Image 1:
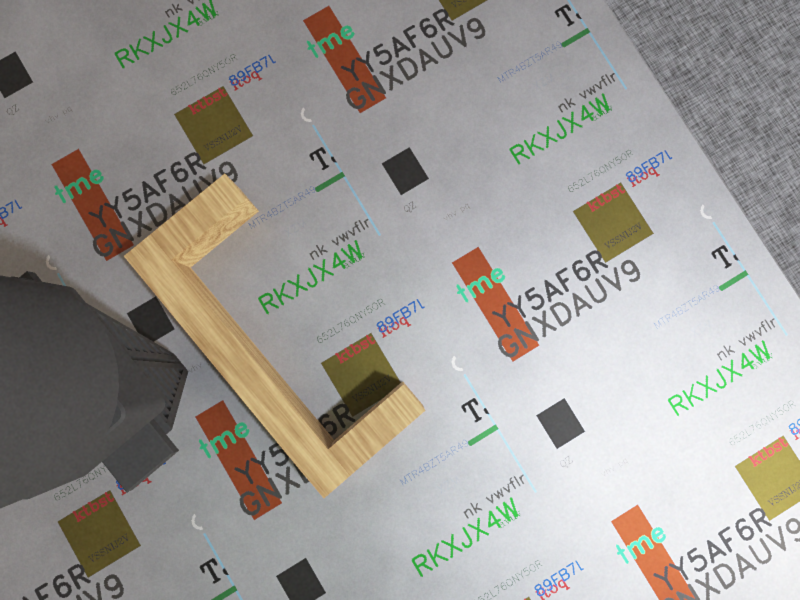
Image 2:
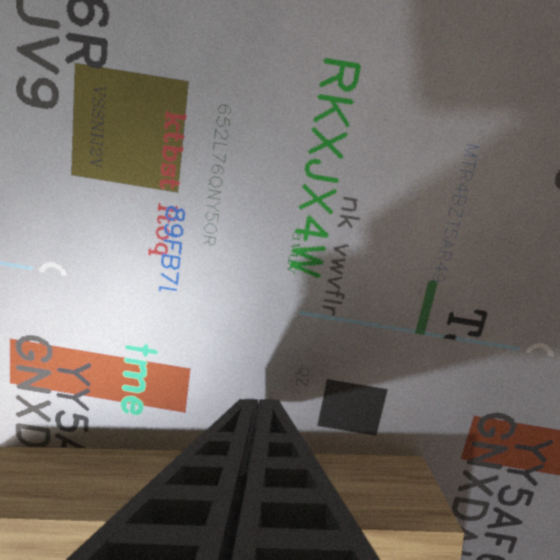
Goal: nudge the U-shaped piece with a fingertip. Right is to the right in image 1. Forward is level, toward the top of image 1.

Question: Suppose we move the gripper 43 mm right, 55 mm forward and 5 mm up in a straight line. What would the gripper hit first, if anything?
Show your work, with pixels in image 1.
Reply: Path of the gripper's tip: [171, 370] to [255, 264]
Height above the table: 12 mm to 17 mm
After 16 mm, a finger hits the U-shaped piece at [179, 321].
Answer: The U-shaped piece
